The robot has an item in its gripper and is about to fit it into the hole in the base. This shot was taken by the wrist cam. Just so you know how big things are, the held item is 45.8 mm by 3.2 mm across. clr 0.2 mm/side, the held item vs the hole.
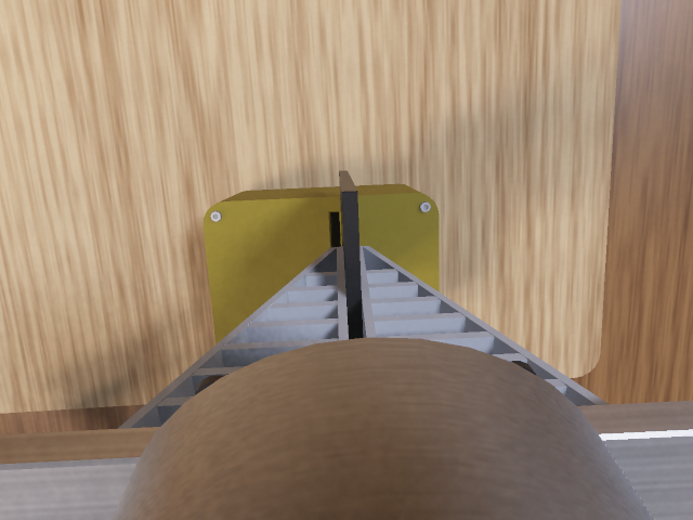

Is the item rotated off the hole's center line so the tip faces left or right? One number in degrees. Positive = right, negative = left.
0
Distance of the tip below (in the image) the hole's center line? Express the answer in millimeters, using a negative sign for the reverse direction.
-16
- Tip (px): [345, 230]
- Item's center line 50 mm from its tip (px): [349, 258]
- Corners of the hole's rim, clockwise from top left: [329, 212], [339, 211], [344, 325], [335, 325]
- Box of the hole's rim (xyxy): [329, 211, 344, 325]
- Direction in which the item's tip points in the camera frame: [-0.02, -0.22, 0.98]
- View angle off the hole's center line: 14°
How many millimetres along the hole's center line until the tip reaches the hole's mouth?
Can't tell exactly from nearly end-on: about 0 to 19 mm. A look from the side would settle it.
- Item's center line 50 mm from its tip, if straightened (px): [349, 258]
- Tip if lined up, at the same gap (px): [337, 271]
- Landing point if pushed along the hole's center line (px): [345, 230]
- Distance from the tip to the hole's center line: 16 mm
